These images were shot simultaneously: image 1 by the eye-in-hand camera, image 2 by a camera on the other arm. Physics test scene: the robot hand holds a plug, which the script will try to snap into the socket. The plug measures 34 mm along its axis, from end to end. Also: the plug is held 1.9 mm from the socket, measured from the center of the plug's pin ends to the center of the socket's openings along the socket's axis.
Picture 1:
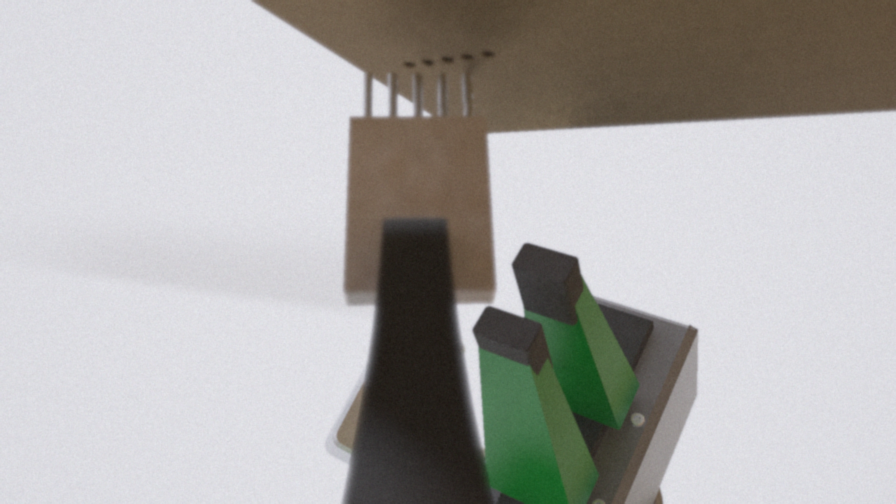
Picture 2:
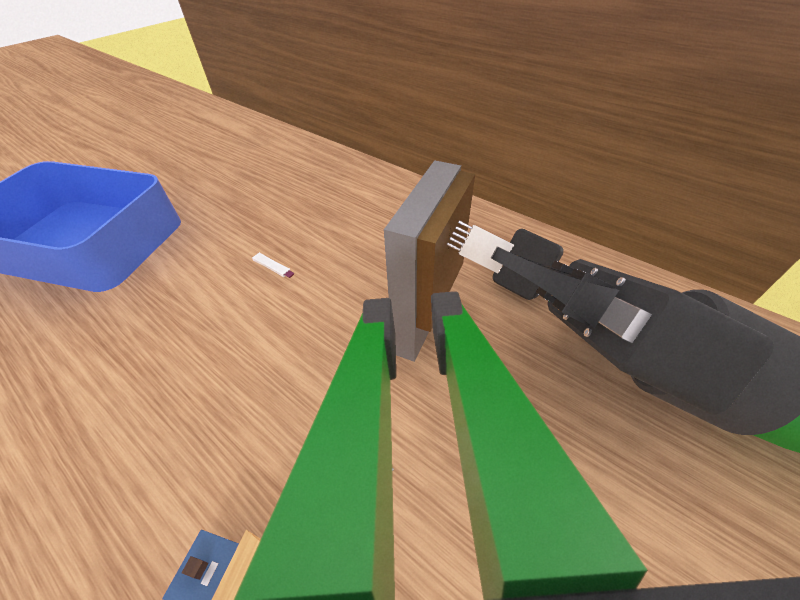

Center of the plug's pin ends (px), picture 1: [417, 75]
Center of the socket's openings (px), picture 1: [447, 60]
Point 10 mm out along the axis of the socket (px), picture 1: [432, 127]
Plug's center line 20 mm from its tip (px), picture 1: [419, 198]
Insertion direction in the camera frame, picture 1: [0.20, -0.96, 0.18]
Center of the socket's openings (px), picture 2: [449, 238]
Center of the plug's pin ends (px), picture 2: [453, 232]
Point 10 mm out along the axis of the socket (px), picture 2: [465, 242]
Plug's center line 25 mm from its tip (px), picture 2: [491, 251]
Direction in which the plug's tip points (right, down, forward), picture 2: [-0.90, -0.44, -0.05]
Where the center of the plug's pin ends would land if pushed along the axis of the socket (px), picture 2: [450, 232]
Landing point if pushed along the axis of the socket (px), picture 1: [420, 63]
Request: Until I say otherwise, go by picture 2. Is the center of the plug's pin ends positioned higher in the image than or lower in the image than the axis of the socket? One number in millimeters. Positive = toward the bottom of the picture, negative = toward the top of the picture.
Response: -4
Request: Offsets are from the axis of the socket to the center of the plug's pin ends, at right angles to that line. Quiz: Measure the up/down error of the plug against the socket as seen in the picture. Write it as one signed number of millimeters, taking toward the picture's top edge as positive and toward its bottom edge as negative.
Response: +4 mm
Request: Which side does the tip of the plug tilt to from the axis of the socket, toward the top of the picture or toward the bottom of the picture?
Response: Up
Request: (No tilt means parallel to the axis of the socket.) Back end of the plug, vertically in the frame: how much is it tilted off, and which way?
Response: 12.1°, down
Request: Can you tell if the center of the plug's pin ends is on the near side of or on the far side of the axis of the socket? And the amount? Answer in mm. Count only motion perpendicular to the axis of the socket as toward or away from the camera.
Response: Near side, 3 mm
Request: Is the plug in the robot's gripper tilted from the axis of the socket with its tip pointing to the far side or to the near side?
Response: Near side
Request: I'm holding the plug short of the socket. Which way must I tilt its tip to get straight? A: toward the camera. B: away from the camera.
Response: B
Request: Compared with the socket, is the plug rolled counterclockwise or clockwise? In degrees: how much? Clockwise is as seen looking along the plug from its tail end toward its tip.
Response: Clockwise, 38.3 degrees
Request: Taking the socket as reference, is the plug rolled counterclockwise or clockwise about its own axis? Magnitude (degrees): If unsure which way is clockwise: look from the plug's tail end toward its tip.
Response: Clockwise, 38.3 degrees
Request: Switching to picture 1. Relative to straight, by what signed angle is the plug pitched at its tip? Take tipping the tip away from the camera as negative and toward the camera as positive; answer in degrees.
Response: -17.3°
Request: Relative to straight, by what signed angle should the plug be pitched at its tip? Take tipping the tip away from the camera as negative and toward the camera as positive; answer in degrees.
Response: +17.3°
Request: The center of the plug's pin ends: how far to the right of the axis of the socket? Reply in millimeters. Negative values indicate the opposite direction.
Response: -4
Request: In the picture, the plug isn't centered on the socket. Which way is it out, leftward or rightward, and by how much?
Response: Leftward, 4 mm
